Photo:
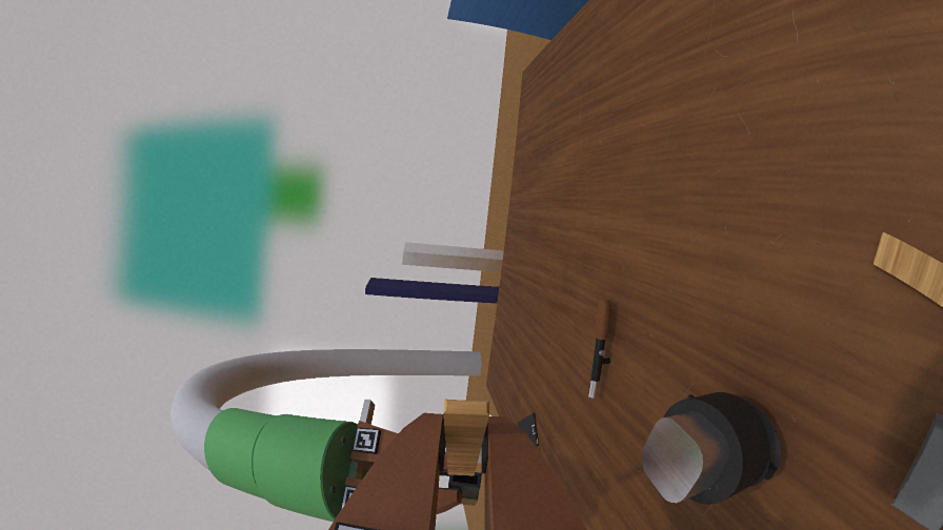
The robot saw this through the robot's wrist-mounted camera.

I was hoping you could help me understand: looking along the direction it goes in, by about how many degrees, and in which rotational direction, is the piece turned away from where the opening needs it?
6.0° counterclockwise
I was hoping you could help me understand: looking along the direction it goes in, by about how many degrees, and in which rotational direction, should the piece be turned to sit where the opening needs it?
6.0° clockwise
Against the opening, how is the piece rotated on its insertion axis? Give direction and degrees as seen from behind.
Anticlockwise 6.0°
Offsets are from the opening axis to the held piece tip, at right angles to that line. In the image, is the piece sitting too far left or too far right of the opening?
Left
